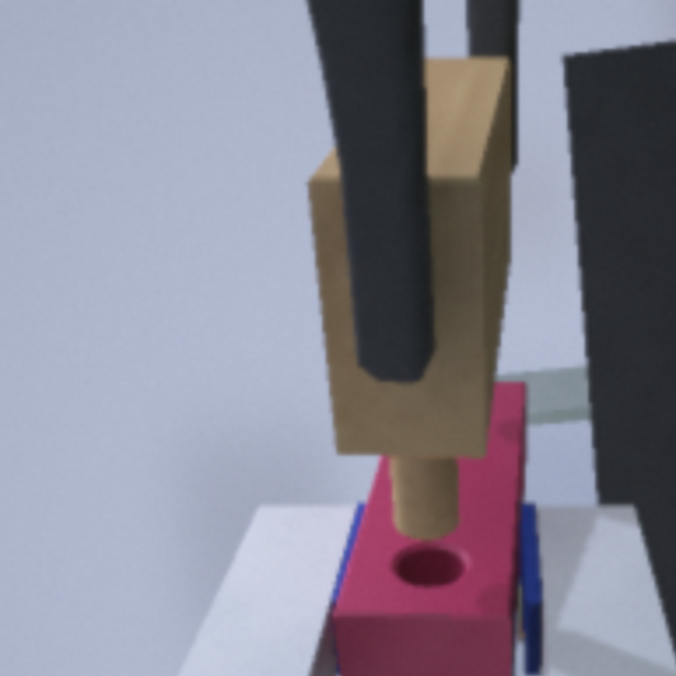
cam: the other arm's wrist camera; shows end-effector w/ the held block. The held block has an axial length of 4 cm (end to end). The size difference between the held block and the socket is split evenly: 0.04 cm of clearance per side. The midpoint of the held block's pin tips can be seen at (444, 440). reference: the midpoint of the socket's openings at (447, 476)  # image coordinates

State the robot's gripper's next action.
It's lined up and straight, so guide it straight in.

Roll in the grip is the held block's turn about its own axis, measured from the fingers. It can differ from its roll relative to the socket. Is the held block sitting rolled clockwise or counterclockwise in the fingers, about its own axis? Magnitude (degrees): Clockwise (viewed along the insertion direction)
counterclockwise, 4°

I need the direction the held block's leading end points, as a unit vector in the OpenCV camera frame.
[0.01, 0.83, 0.56]

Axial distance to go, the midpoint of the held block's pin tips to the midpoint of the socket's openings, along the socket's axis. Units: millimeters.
5.5 mm

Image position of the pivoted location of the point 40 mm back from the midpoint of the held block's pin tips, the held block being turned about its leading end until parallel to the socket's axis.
(431, 108)

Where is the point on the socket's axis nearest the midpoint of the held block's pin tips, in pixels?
(445, 439)

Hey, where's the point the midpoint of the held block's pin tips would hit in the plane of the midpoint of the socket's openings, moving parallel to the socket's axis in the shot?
(445, 477)
